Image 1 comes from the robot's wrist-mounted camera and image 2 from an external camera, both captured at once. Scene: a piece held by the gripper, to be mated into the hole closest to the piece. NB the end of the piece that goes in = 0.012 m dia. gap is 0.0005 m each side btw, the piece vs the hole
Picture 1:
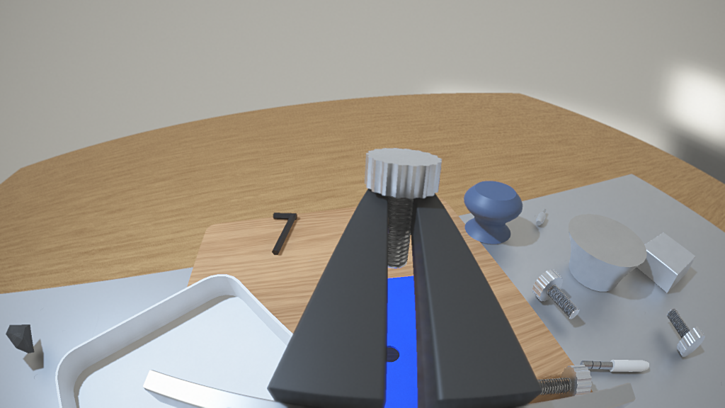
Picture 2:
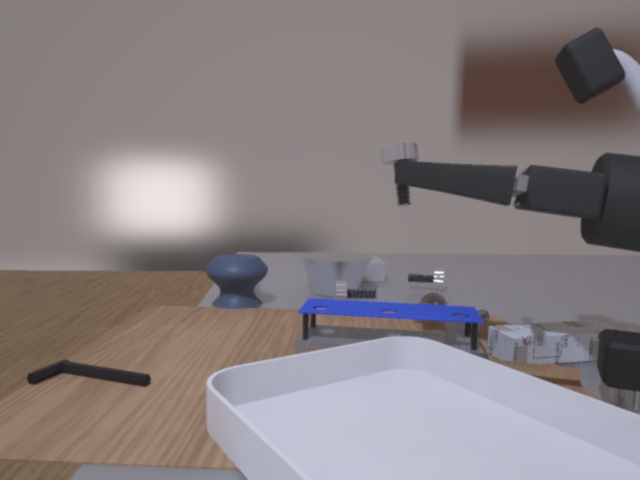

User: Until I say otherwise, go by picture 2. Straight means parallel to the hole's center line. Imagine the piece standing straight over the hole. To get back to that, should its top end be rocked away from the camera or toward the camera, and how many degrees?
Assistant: Toward the camera, 5 degrees.

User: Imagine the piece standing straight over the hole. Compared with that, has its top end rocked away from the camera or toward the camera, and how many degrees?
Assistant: Away from the camera, 5 degrees.

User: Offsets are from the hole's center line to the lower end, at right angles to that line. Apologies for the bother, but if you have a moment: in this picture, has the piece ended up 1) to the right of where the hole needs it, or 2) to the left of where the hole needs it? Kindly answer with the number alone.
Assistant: 1

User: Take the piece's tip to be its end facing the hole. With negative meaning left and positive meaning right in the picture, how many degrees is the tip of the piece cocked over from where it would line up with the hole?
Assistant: 8°

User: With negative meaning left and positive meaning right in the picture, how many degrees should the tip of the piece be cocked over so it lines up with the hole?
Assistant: -8°

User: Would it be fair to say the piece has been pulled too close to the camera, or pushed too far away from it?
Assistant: pulled
